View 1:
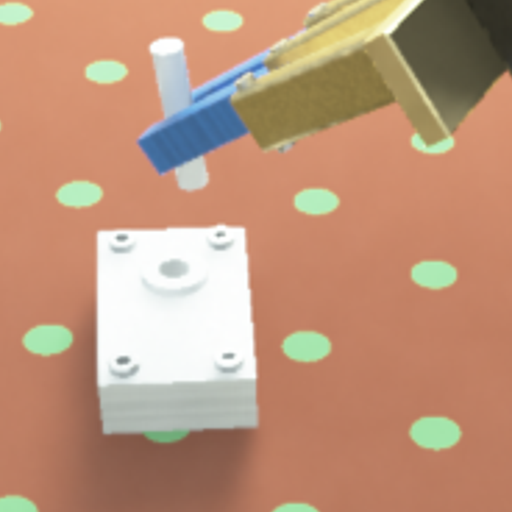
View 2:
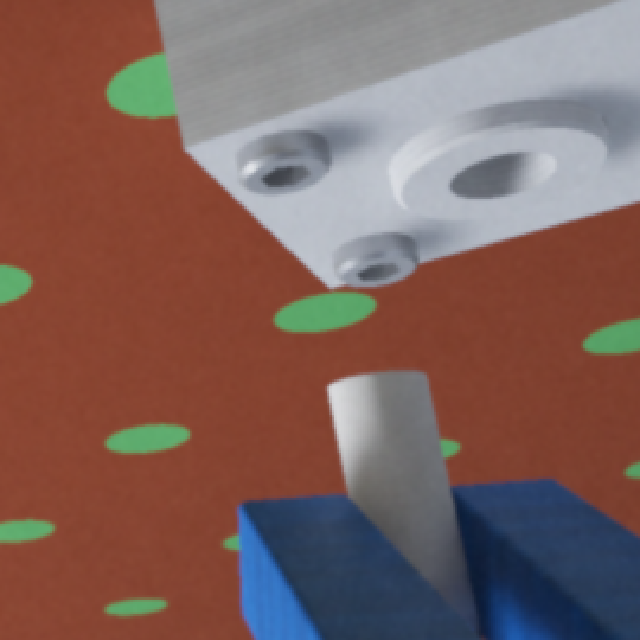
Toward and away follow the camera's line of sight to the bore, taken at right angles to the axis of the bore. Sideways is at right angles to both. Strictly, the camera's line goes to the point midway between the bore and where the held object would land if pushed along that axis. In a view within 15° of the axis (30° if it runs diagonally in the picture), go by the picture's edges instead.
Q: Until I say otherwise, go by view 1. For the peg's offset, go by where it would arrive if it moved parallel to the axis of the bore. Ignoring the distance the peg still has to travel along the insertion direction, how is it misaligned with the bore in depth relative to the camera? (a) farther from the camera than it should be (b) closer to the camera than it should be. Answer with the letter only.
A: a
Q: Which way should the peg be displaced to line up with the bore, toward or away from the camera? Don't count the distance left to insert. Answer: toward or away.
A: toward
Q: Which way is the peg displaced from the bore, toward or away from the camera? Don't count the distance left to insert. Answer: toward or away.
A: away
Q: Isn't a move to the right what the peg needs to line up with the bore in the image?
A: No
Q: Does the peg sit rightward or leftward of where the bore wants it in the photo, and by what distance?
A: Rightward, 6 mm
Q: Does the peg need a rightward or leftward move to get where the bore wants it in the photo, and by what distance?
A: Leftward, 6 mm
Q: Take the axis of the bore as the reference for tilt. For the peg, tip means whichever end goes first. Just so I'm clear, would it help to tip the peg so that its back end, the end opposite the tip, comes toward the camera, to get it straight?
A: Yes
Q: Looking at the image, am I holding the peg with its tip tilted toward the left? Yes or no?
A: No
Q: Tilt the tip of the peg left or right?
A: Left
